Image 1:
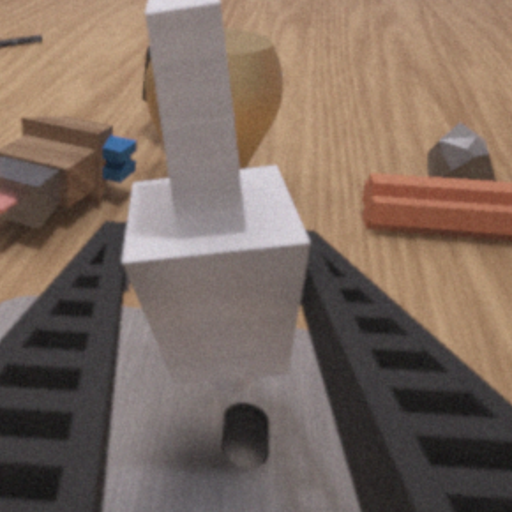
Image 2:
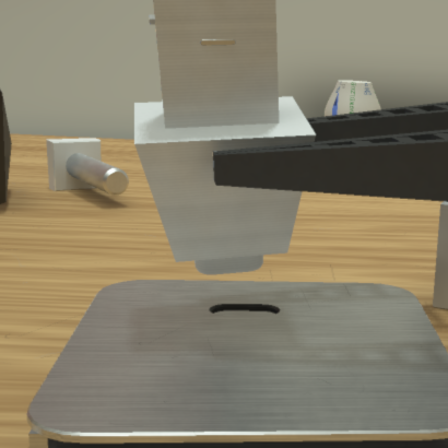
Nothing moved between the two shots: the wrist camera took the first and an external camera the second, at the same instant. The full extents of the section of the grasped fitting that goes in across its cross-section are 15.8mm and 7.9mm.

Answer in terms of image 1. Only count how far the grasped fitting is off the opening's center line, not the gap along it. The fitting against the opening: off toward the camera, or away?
away
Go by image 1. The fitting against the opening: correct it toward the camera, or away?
toward the camera
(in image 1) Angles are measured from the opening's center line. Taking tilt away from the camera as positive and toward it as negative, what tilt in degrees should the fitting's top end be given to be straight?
-3°
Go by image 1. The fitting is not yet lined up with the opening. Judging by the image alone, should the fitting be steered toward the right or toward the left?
Toward the right
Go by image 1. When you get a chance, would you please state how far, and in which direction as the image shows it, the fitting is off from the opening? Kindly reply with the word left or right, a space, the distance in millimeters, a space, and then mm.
left 4.3 mm
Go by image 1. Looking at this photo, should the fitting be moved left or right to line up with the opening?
It should be moved right.
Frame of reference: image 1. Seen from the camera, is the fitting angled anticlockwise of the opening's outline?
Yes
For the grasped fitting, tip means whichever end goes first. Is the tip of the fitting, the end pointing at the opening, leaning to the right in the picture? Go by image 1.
Yes
